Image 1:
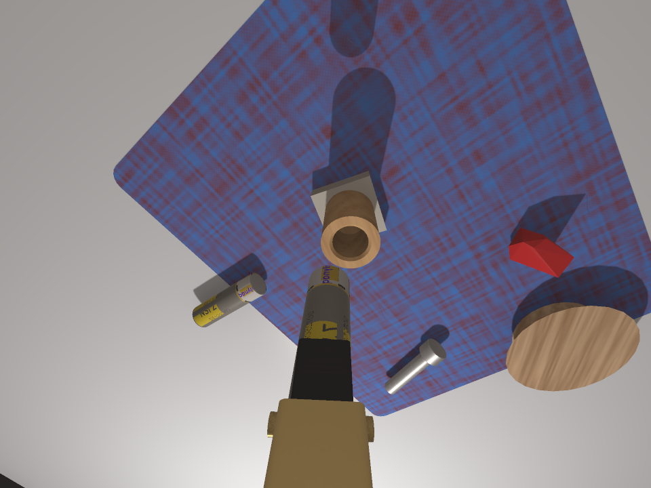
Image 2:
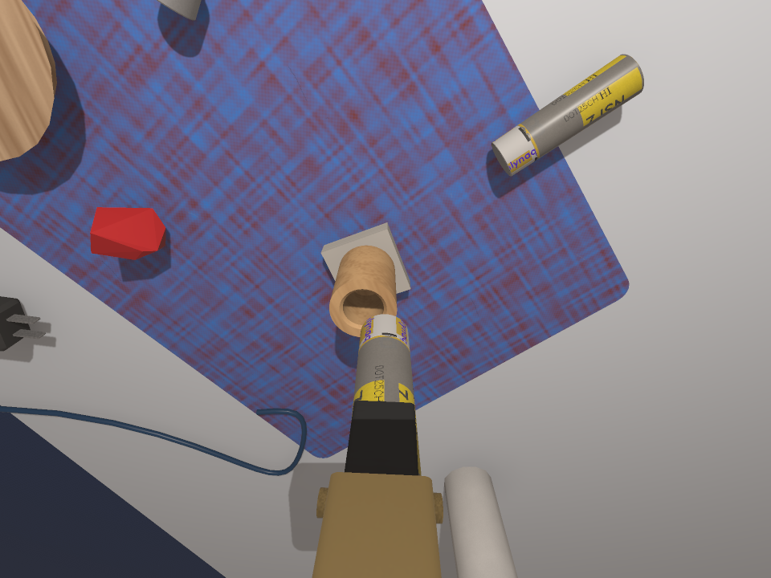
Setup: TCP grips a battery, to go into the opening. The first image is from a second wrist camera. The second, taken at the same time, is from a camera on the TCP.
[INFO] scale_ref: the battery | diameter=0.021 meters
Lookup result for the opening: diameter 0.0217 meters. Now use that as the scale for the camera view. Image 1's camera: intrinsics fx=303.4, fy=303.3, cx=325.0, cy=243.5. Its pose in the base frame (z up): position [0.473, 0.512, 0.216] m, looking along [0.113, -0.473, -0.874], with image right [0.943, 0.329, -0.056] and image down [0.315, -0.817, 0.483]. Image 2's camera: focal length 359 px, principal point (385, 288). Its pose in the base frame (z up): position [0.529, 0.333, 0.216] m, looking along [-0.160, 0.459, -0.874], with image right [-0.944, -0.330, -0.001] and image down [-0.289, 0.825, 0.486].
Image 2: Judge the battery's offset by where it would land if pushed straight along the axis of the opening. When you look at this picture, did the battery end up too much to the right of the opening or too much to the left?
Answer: right
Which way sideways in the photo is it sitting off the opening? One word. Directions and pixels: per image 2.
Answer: right
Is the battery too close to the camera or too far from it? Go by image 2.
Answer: Too close
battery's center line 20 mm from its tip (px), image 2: (384, 364)
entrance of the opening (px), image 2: (363, 309)
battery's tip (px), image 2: (384, 333)
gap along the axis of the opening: 30 mm
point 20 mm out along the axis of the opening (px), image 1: (351, 261)
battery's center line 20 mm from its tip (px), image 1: (327, 307)
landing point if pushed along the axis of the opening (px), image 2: (384, 298)
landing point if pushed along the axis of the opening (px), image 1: (331, 252)
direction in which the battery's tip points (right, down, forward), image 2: [0.00, -0.49, 0.87]
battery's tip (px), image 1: (329, 282)
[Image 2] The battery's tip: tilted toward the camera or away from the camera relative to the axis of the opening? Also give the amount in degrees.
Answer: 0 degrees
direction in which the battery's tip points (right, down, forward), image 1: [0.06, -0.48, 0.87]
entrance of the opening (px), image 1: (350, 243)
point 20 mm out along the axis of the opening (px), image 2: (360, 332)
